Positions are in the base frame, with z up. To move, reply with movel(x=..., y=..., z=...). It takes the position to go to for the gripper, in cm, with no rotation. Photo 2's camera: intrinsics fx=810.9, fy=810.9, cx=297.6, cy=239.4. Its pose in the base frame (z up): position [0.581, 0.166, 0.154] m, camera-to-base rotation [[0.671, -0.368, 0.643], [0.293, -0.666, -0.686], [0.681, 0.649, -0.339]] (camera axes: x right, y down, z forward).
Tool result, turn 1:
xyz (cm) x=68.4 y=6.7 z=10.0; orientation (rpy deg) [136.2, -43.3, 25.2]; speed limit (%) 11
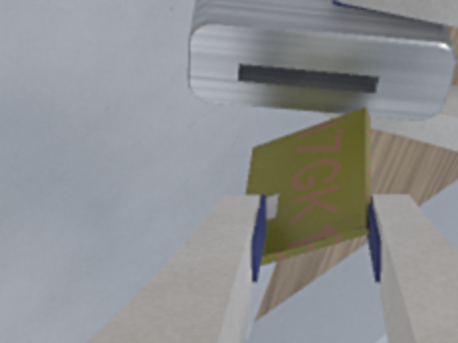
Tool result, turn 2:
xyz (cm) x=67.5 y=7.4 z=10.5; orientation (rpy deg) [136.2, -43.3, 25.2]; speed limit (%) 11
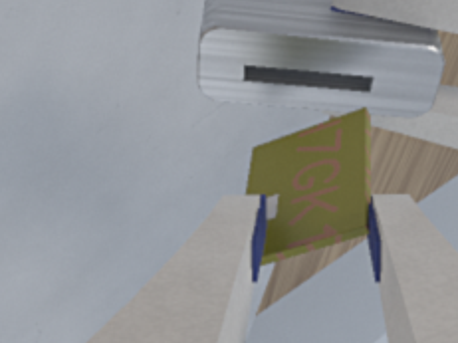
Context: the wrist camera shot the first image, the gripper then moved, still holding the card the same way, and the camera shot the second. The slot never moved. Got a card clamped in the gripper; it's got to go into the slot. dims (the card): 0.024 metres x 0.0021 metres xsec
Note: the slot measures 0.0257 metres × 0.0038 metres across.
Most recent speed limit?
11%
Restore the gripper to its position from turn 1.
movel(x=68.4, y=6.7, z=10.0)
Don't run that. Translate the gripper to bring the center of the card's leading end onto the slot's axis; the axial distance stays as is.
movel(x=67.4, y=7.7, z=10.4)
